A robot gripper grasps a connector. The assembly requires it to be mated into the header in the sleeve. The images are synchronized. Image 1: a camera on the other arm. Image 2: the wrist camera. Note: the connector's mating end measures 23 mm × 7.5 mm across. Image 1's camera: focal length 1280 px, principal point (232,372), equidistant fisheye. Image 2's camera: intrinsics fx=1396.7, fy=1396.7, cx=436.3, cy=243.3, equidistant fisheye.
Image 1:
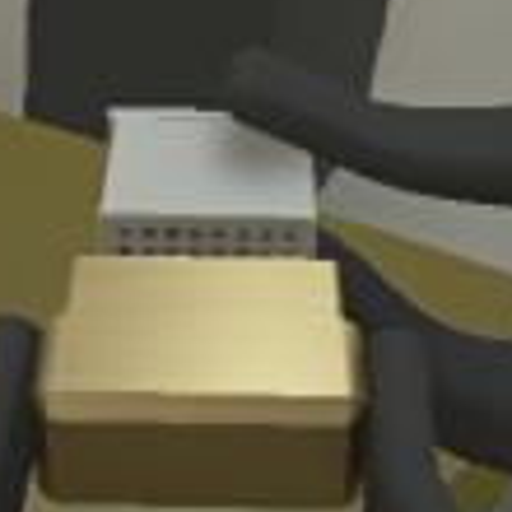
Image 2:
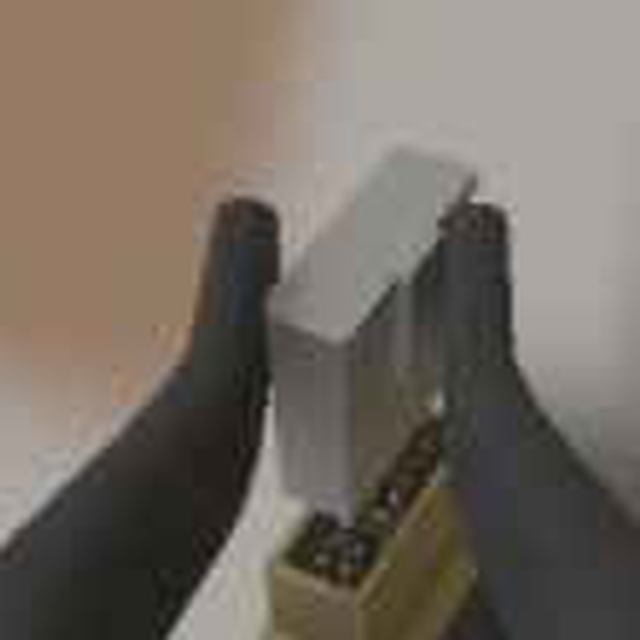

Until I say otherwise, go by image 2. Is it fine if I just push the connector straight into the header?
Yes. It's lined up and straight, so push it straight in.

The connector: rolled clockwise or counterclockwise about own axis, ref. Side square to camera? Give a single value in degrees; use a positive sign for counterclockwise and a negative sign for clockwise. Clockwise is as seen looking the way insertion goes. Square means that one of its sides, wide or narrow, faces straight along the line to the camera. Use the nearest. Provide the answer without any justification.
-28

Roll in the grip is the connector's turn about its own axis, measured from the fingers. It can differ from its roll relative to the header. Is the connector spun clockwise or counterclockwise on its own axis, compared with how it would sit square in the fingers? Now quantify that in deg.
Clockwise, 25°

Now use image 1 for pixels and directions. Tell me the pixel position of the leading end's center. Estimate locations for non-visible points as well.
(207,244)

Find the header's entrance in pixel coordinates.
(204,298)

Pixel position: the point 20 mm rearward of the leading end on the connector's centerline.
(211,150)

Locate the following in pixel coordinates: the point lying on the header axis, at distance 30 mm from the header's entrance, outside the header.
(211,148)

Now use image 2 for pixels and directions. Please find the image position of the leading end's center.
(375,424)

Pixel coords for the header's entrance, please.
(376,491)

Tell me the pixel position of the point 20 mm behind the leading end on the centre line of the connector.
(373,258)

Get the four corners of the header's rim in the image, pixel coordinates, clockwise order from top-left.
(394,399), (465,425), (356,593), (279,561)

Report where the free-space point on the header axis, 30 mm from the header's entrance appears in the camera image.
(373,255)

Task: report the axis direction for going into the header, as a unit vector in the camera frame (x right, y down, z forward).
[-0.02, 0.77, 0.64]

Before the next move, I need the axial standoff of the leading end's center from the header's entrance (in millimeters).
10 mm

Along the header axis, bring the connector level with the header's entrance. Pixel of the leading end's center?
(376,491)

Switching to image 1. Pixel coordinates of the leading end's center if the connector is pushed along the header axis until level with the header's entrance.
(204,299)
